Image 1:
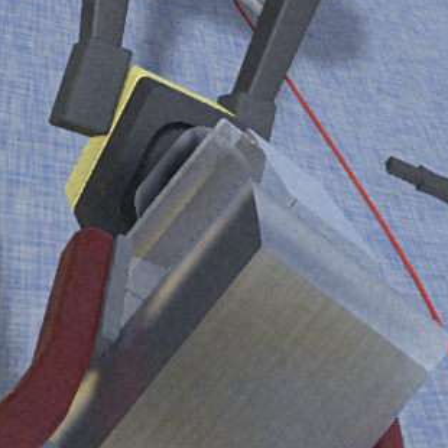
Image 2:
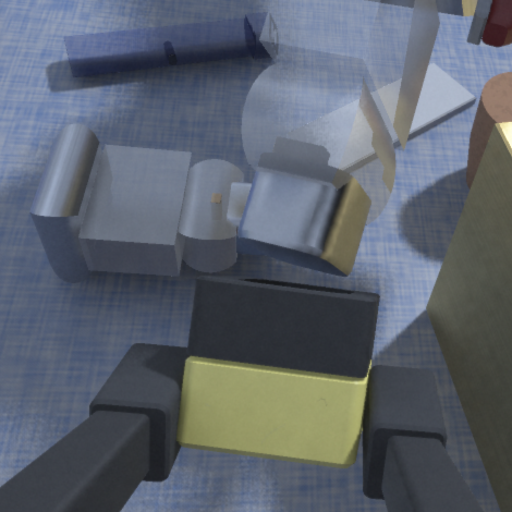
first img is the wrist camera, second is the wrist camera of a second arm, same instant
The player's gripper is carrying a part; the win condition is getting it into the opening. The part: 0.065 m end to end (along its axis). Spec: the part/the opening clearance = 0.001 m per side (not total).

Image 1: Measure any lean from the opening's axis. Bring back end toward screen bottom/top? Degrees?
Toward screen top, 2°
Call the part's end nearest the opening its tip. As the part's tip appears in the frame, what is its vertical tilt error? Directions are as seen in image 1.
Tip tilted up
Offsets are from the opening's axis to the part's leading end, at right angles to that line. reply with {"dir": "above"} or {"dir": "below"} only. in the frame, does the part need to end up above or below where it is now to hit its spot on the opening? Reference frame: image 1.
{"dir": "below"}
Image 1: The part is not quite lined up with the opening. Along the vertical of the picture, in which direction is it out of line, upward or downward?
Upward
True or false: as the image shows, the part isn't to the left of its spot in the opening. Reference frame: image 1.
True
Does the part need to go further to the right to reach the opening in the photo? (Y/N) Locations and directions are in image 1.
N
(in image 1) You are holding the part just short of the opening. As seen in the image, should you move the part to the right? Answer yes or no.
No
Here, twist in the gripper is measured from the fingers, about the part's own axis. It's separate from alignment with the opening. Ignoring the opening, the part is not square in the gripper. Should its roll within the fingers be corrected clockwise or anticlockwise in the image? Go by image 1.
Anticlockwise
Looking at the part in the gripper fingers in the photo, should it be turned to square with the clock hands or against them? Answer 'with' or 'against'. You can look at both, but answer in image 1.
against
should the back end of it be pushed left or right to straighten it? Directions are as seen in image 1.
right
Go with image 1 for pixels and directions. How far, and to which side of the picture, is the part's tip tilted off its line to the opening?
10° to the right
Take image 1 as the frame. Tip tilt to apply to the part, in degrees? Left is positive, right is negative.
+10°
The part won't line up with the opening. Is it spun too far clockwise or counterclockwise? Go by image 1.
It's spun 11° too far clockwise.
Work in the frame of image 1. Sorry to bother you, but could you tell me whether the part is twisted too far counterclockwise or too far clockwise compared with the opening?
Clockwise
